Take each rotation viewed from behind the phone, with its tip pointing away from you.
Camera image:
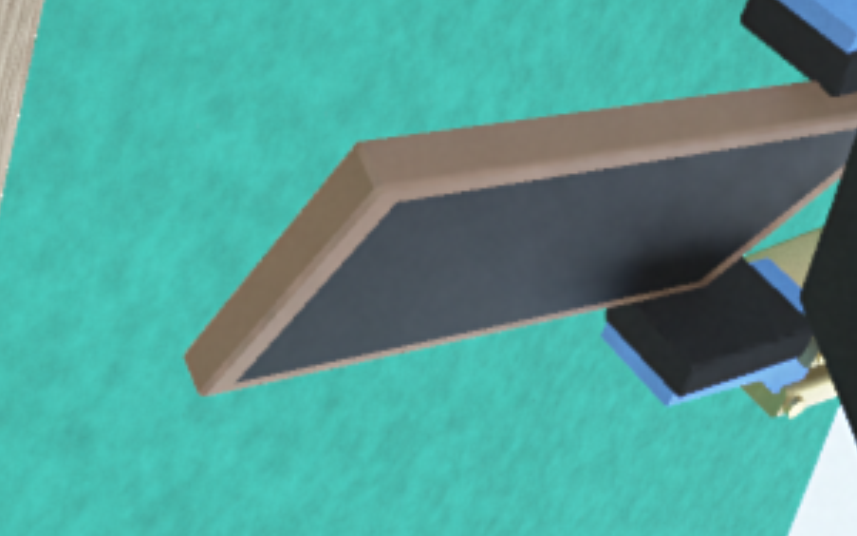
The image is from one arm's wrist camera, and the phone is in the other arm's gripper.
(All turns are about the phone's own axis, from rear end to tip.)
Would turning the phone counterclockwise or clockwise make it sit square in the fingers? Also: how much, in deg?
clockwise, 18.7°

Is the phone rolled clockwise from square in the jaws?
no
